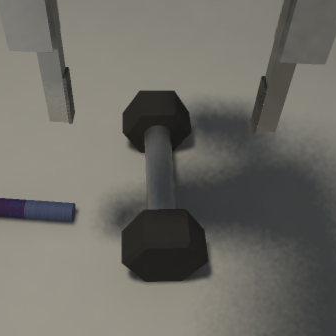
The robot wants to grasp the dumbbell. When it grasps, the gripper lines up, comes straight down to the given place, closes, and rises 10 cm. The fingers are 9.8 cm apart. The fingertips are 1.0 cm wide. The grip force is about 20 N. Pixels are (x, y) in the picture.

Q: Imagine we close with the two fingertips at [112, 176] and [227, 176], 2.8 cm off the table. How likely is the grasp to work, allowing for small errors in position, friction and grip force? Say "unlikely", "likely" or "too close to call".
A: too close to call
